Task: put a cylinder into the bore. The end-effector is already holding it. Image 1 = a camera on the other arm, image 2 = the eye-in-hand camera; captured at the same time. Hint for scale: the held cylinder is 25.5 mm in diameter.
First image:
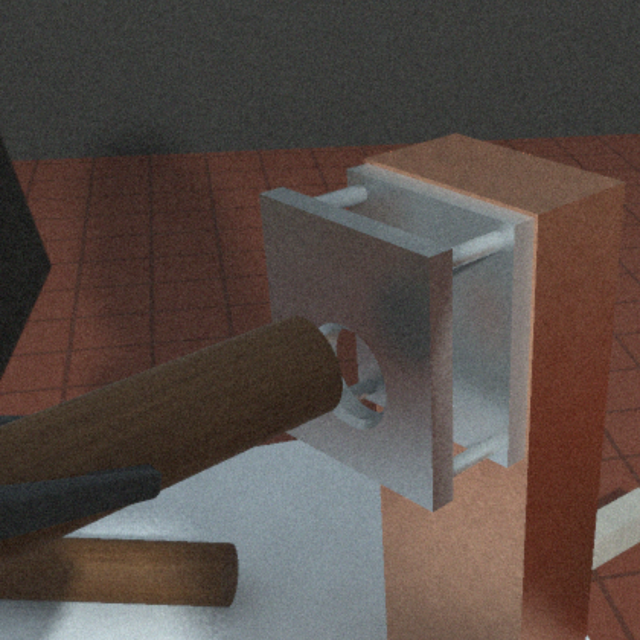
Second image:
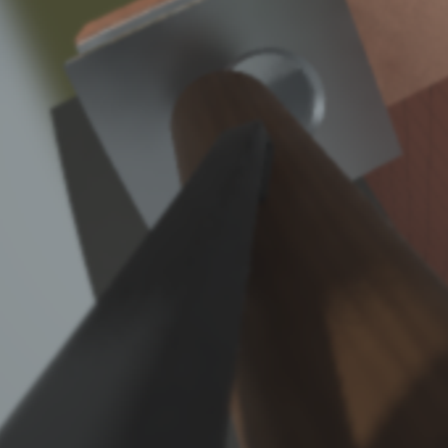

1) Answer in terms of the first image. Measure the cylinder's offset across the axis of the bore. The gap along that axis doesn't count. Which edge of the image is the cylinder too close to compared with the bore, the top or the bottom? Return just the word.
top
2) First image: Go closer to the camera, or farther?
Farther.
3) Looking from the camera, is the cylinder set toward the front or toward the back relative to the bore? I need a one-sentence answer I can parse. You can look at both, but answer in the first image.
It is set toward the front.
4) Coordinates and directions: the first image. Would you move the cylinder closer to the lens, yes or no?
No
